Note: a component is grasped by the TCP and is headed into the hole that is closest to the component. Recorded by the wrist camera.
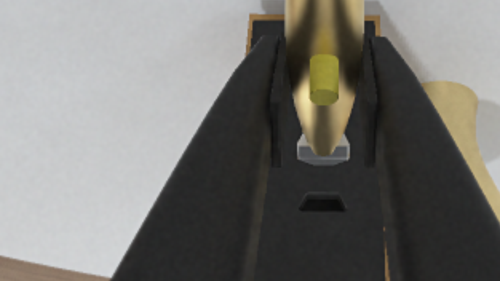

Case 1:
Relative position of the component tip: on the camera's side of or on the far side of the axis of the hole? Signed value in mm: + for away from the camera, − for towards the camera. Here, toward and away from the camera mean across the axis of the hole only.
0
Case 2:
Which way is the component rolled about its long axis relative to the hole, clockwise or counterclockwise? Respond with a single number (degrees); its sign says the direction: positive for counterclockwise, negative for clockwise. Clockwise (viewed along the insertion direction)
0
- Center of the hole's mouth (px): [322, 202]
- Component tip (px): [323, 160]
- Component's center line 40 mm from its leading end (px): [324, 38]
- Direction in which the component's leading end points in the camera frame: [-0.01, 0.70, 0.72]
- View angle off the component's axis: 30 deg
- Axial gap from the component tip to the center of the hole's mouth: 19 mm
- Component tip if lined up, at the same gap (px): [323, 160]
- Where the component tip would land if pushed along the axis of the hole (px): [322, 202]
